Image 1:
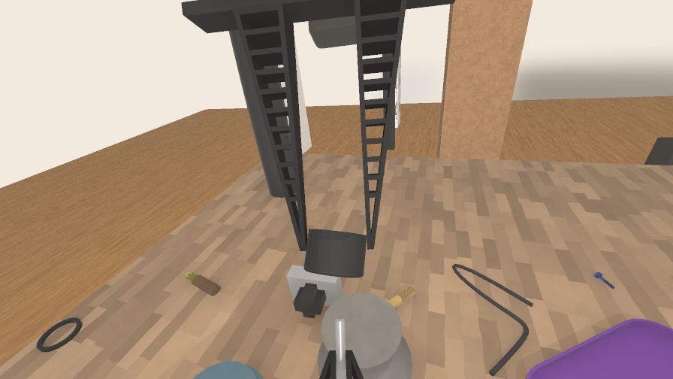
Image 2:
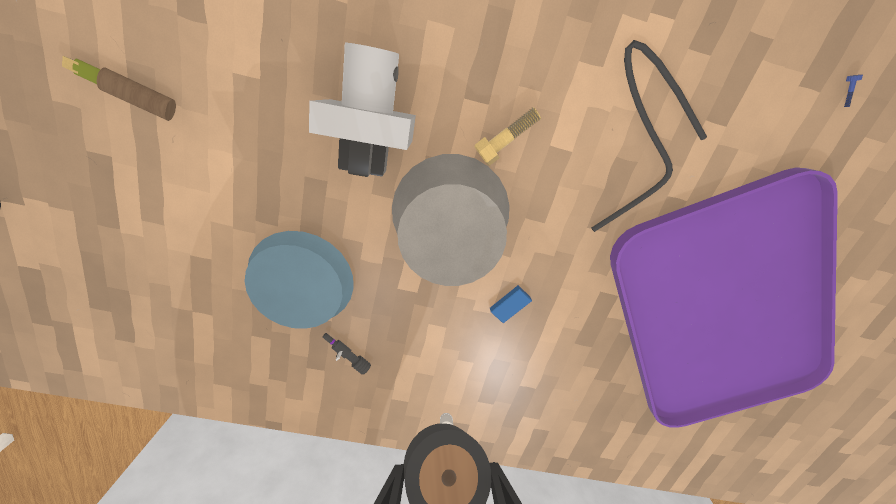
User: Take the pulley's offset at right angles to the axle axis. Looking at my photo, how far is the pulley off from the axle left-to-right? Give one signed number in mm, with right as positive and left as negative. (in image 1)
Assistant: -3 mm

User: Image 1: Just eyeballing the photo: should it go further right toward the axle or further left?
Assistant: It should go further right.

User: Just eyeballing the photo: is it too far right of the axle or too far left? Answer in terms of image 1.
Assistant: It's too far left.

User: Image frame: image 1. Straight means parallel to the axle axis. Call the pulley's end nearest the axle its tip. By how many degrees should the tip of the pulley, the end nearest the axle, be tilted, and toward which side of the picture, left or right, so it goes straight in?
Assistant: 7.8° to the right

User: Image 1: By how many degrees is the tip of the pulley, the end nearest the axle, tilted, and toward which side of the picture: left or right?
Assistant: 7.8° to the left

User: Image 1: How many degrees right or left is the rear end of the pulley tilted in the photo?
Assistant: 7.8° right.

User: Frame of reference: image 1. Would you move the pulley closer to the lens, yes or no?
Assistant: No

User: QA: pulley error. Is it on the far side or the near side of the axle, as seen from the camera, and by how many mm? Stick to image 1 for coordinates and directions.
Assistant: Near side, 3 mm

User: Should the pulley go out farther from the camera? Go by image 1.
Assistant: Yes
